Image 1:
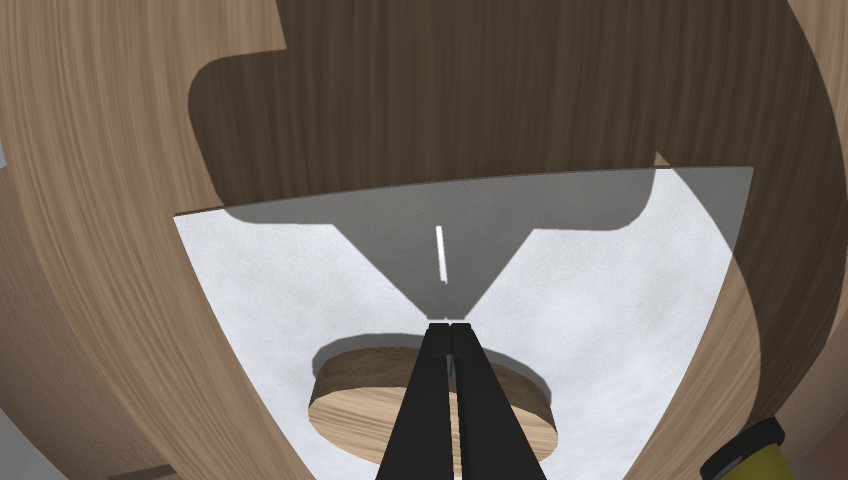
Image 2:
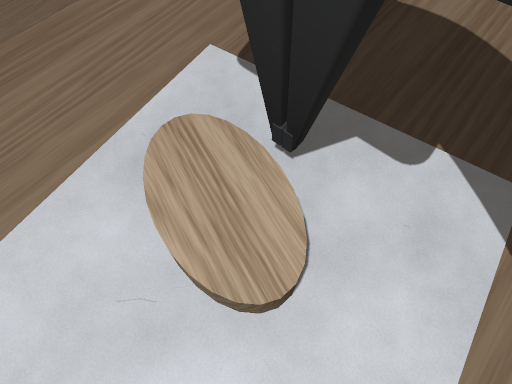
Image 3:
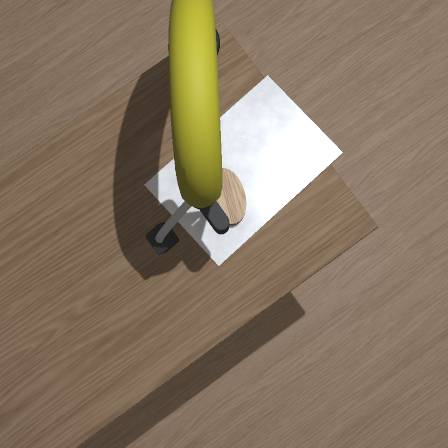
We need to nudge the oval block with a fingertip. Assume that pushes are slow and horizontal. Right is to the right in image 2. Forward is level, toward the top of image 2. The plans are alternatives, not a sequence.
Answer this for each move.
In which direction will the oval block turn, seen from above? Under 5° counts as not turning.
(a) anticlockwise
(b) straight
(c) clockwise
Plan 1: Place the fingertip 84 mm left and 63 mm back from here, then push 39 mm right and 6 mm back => a
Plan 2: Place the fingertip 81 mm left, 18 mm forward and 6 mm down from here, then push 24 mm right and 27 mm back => b
